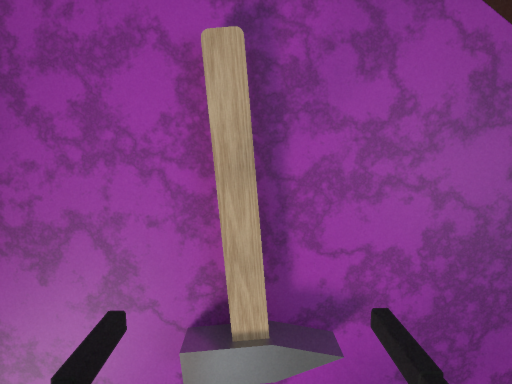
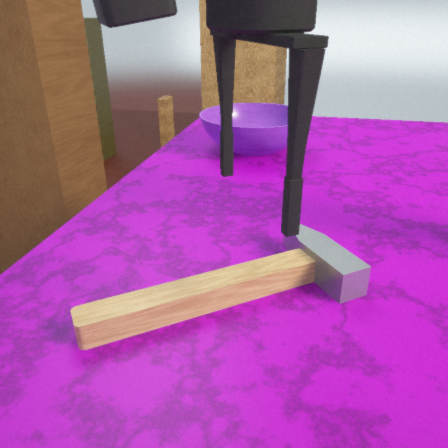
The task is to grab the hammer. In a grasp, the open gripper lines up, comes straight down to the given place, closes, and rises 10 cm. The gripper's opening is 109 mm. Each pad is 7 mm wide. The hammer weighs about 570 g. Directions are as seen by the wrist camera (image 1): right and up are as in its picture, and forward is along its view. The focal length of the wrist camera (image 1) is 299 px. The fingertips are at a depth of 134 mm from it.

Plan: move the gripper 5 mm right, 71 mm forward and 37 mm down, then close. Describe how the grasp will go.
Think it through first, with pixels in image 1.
Open fingertips: (179, 330) and (338, 328)
Their height above the table: 17 mm
Way in: clear.
The fingers overlap it by 3 mm from their tips.
Width at the pads: 24 mm
Once gripped, the pads press on it head-on.
Weight: about 570 g
Center of mass: (246, 335), 8 mm horizontally from the middle of where it's gripped
The pads can hold that.
Answer: It's held firmly, and lifts cleanly.

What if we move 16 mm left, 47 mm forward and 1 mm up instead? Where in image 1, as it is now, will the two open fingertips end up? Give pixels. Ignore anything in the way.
(134, 285) and (314, 283)

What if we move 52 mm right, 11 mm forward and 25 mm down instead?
(244, 363) and (468, 360)

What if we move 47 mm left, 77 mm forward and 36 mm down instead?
(107, 324) and (262, 322)

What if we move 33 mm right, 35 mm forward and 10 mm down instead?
(212, 311) and (404, 309)
